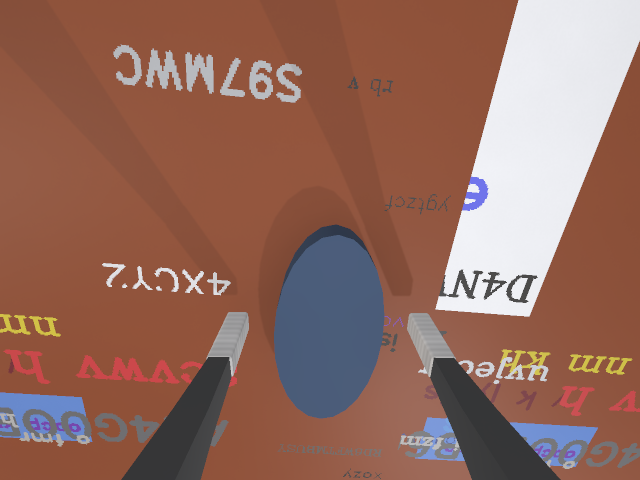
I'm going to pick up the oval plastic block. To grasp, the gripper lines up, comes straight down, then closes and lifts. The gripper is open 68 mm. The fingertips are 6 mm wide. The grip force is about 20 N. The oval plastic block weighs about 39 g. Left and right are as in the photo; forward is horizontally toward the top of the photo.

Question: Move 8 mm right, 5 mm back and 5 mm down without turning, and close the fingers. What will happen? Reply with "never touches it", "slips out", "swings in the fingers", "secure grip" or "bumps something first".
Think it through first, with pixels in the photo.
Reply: Open fingertips: (269, 322) and (420, 323)
Their height above the table: 5 mm
Way in: clear.
The fingers overlap it by 8 mm from their tips.
Width at the pads: 46 mm
Once gripped, the pads press on it head-on.
Weight: about 39 g
Center of mass: (327, 328), 2 mm horizontally from the middle of where it's gripped
The pads can hold that.
Answer: secure grip
